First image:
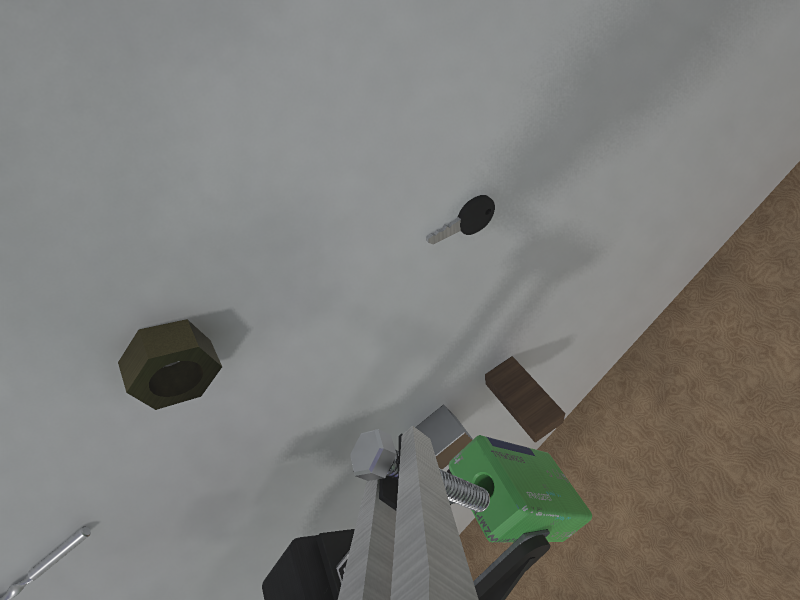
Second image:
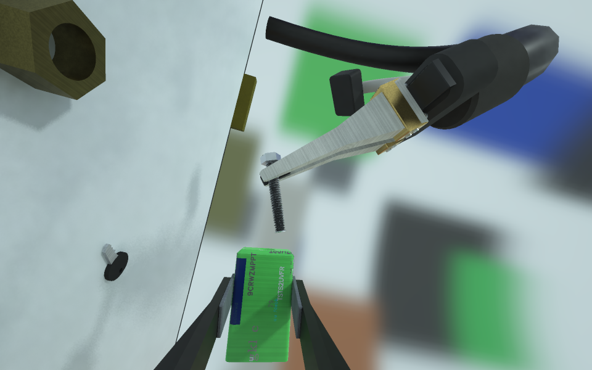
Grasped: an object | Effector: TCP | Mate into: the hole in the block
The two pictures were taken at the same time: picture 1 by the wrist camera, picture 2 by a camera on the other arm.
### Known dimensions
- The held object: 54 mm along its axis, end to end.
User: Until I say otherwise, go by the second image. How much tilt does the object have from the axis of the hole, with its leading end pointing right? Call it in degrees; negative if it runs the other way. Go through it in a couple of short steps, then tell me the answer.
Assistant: Leading end at [280, 232]
50 mm back along its center line: [270, 160]
If it were straight, that would be at [285, 159]
The difference has a component of 14.8 px left
At about 1.43 px/mm, that's 14.8 / 1.43 = 10.3 mm
Its rear end leans asin(10.3 / 50) = 12° that way, so its leading end points right
So: 12
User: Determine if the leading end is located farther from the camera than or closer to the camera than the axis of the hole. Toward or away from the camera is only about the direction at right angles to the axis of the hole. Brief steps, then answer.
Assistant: The second image: leading end at [280, 232], hole at [267, 249]
The first image: leading end at [481, 500], hole at [482, 486]
Let g be the gap along the axis, d the offset away from the second image's camera, and s the offset to the right in the second image
s ≈ 7.8 mm
In the second image it looks 11.2 mm out along the axis: 1.0 g + 0.08 d = 11.2
In the first image it looks 0.2 mm out along the axis: 0.54 g - 0.65 d - 0.53 s = 0.2
Solving: g = 11.0 mm, d = 2.5 mm
So: farther
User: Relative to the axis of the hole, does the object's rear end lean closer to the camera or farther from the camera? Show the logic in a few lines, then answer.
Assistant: If it were straight, the object would be seen about 89° from end-on
It's seen about 91° from end-on
Its rear end leans 91 - 89 = 2° farther from the camera, so its leading end points closer to the camera
So: farther
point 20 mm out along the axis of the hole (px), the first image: [450, 482]
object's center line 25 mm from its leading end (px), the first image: [432, 479]
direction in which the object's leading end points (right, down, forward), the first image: [0.70, 0.47, 0.53]
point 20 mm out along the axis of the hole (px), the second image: [269, 217]
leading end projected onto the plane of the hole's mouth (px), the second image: [279, 249]
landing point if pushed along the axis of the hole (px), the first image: [498, 502]
